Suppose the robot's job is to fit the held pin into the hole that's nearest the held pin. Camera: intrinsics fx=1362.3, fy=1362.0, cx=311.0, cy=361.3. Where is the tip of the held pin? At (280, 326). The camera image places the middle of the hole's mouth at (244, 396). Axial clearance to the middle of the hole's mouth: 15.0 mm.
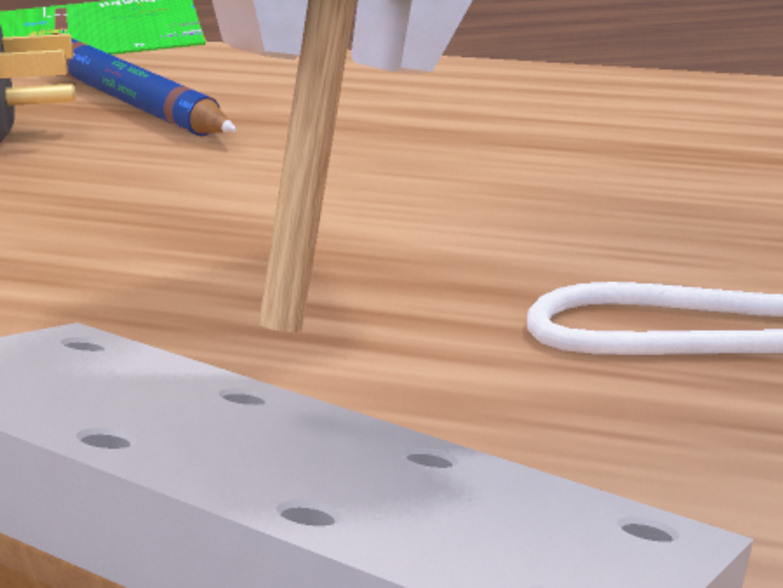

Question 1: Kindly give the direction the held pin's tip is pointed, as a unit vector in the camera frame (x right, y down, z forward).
[-0.16, 0.96, 0.25]
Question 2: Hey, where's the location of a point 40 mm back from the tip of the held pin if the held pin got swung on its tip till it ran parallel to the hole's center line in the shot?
(316, 70)
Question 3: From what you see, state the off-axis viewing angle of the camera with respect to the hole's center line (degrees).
73°
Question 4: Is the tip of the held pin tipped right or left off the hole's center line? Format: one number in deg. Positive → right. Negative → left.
-1
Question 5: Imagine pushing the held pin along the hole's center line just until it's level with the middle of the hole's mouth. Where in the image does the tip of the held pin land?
(268, 415)
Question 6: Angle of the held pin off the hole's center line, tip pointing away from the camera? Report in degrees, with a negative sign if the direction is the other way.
-1
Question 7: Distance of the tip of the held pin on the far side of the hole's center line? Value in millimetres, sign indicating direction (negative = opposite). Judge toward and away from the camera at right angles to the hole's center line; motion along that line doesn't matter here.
-8.7
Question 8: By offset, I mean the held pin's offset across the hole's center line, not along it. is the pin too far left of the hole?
no
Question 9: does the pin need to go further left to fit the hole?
yes
